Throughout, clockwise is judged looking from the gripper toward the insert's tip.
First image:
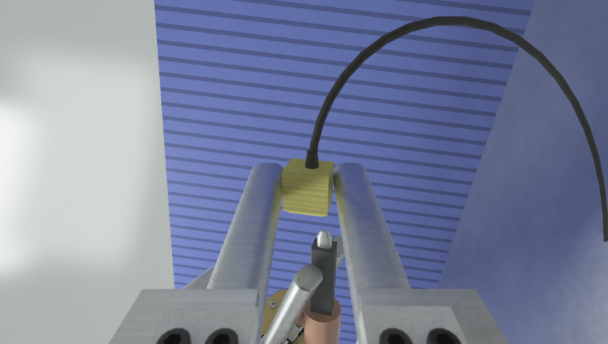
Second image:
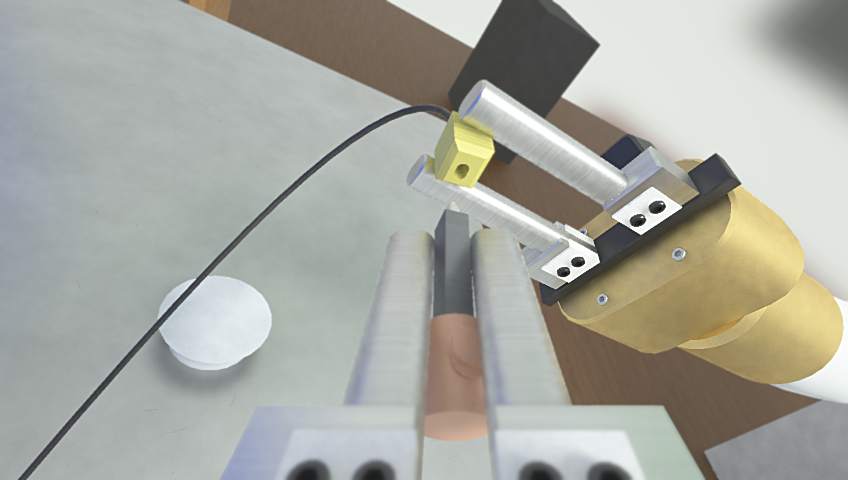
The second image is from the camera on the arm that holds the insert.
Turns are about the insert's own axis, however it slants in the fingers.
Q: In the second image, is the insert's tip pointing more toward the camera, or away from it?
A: Away

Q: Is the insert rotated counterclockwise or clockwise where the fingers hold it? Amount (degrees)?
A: 20.9° clockwise
